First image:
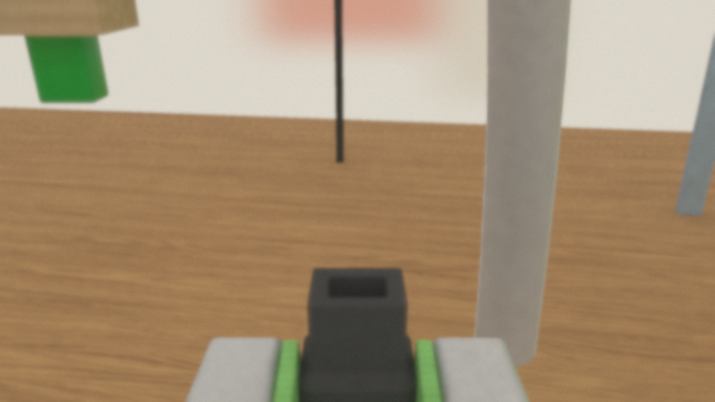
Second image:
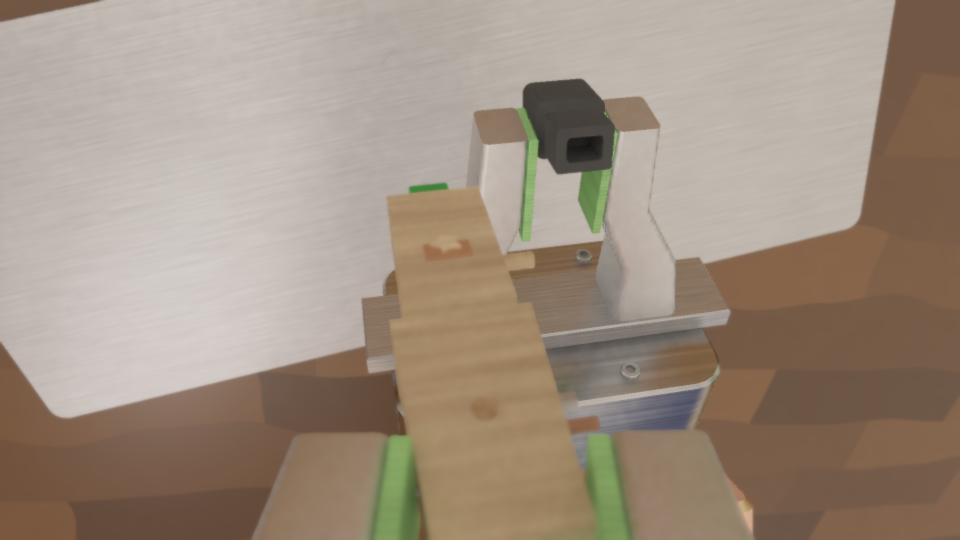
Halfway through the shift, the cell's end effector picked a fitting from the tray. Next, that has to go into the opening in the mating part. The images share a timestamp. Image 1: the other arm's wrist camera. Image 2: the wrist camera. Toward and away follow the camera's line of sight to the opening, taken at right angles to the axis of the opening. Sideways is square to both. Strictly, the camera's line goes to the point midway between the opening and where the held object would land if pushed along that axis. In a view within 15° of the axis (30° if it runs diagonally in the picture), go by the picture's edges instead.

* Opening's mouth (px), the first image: (357,285)
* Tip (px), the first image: (75,99)
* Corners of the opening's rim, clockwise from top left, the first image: (328,275), (386,275), (388,296), (326,296)
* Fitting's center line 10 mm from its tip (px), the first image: (56,6)
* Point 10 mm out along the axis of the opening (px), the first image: (357,207)
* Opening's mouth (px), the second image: (585,149)
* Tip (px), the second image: (428,195)
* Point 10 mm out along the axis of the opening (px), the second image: (601,172)
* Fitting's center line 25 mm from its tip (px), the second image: (451,292)
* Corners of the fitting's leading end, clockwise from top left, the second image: (407,185), (447,181), (448,204), (409,209)
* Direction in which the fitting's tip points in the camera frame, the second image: [-0.18, -0.58, 0.79]
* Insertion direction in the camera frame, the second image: [-0.18, -0.54, 0.82]
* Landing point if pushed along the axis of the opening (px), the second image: (414,141)
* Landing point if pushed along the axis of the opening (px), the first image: (106,266)
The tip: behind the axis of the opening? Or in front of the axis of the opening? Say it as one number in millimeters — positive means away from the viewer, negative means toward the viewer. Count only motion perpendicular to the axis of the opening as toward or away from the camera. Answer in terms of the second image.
-17.8
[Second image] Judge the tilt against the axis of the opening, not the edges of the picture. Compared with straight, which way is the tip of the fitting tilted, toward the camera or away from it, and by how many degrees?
Toward the camera, 3°
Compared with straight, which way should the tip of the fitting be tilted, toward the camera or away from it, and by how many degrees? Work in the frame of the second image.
Away from the camera, 3°
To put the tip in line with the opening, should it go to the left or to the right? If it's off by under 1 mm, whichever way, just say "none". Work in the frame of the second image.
Right
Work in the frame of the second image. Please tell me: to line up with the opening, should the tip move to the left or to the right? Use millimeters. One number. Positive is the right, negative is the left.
27.4
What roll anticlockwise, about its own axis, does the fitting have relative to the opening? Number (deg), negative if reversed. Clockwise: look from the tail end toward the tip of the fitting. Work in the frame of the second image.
0
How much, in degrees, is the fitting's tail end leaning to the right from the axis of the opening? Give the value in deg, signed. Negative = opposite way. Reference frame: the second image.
-1
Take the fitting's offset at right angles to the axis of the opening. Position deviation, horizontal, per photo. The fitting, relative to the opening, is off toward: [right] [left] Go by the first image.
Left
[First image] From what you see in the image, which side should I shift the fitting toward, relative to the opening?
The right
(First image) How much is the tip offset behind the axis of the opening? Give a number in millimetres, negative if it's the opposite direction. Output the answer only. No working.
13.3
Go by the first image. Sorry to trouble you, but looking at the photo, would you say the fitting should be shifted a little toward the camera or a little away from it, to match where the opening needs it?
toward
